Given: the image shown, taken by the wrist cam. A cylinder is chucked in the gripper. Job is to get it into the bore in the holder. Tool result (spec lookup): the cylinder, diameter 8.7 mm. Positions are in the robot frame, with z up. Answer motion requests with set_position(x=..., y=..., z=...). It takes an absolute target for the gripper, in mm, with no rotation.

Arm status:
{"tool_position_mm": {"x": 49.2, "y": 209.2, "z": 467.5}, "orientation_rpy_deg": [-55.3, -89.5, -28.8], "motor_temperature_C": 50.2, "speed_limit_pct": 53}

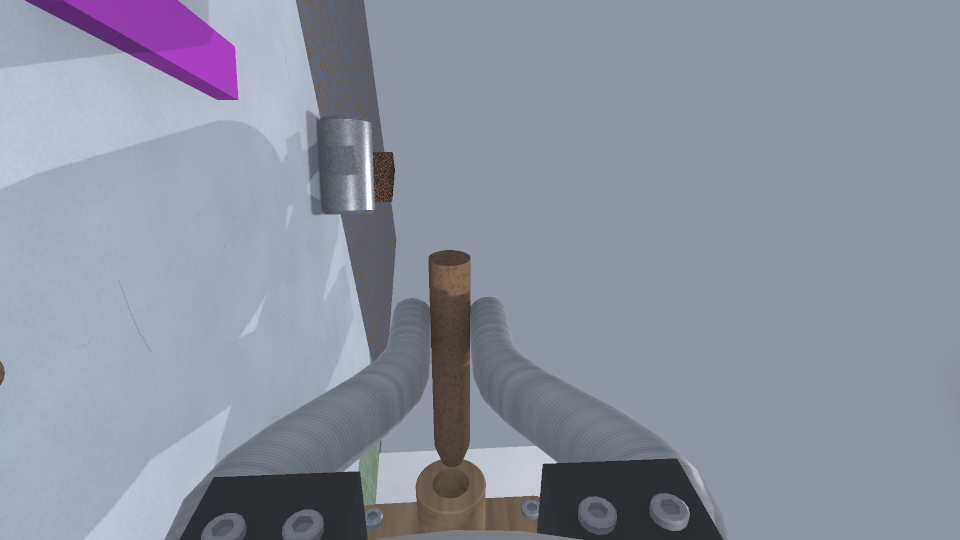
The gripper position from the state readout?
{"x": 49.2, "y": 209.2, "z": 467.5}
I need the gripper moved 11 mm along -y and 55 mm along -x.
set_position(x=-5.8, y=198.2, z=467.5)
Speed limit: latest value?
53%
